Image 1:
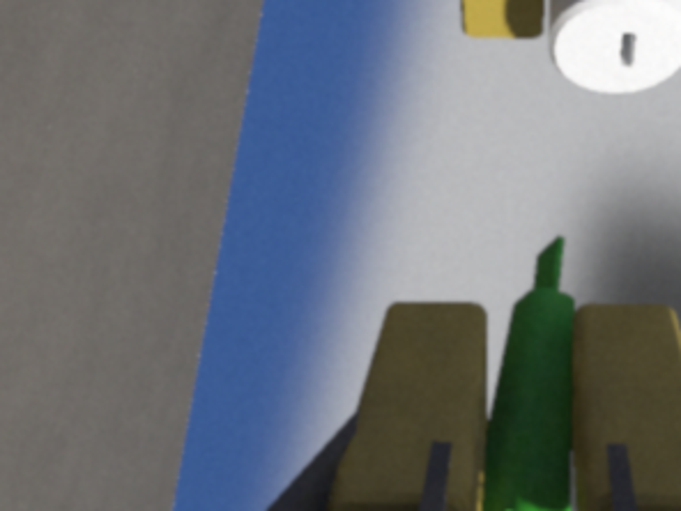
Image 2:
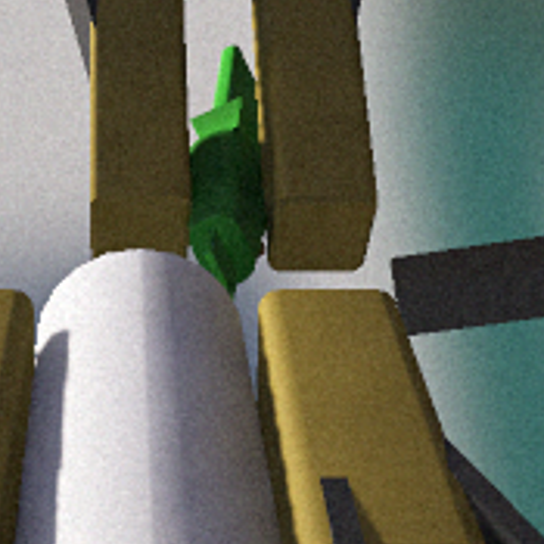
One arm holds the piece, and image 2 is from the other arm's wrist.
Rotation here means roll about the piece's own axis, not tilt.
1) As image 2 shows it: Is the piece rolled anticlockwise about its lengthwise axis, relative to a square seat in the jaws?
yes
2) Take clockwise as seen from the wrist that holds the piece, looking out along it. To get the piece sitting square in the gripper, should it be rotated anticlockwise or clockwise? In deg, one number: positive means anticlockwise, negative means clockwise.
25.7
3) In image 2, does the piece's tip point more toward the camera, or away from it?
toward
